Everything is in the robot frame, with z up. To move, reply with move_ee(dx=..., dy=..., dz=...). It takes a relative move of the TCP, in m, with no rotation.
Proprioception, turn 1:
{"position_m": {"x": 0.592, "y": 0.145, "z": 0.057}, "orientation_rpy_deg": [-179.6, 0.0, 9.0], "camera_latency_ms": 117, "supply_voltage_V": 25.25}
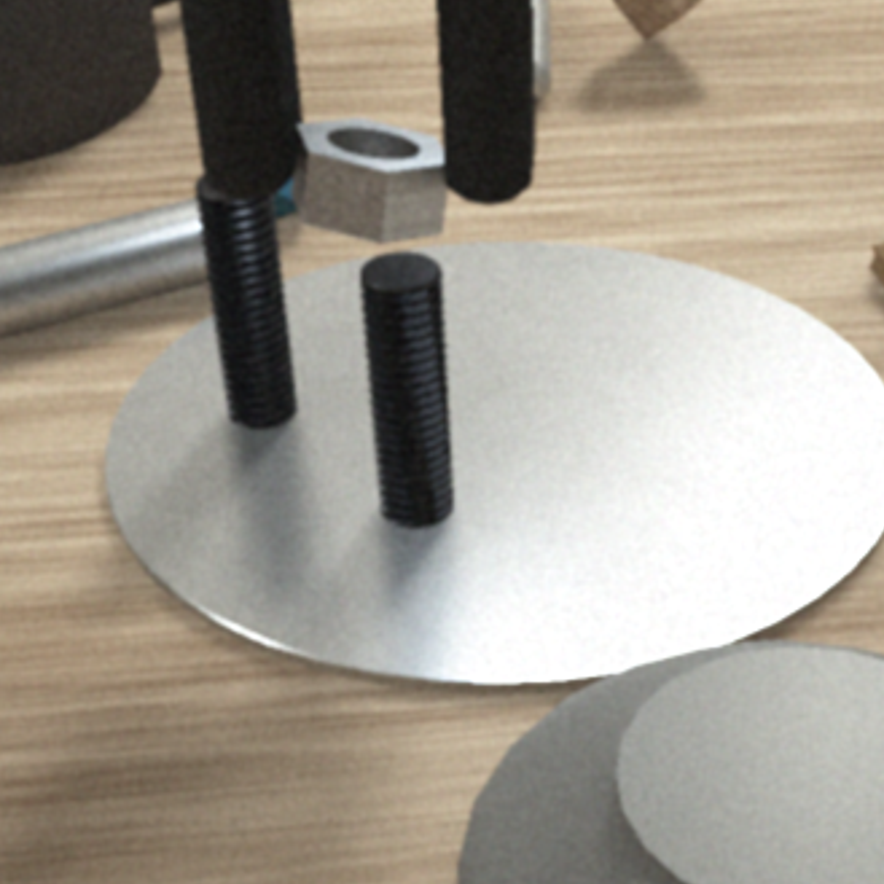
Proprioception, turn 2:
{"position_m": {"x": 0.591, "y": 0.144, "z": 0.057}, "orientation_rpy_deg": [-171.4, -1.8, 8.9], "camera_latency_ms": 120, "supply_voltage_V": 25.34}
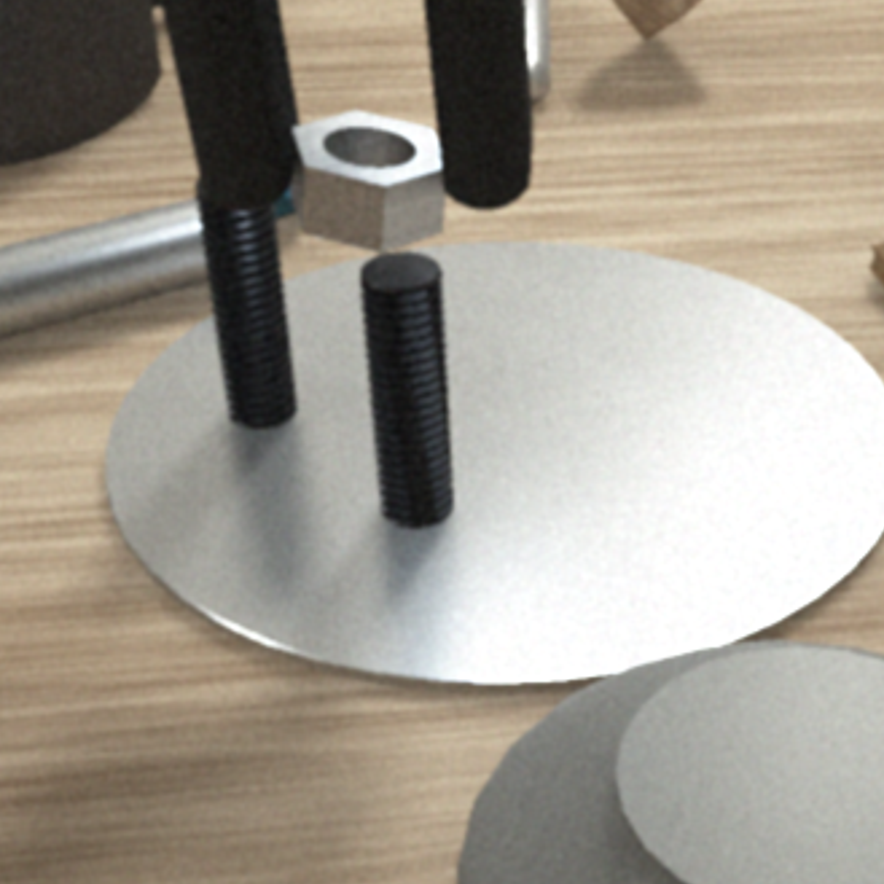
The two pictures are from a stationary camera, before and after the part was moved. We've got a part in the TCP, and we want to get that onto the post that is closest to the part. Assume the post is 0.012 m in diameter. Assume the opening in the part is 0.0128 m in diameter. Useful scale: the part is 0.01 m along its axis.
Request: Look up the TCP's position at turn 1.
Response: {"x": 0.592, "y": 0.145, "z": 0.057}
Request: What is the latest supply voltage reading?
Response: 25.34 V
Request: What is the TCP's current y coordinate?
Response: 0.144
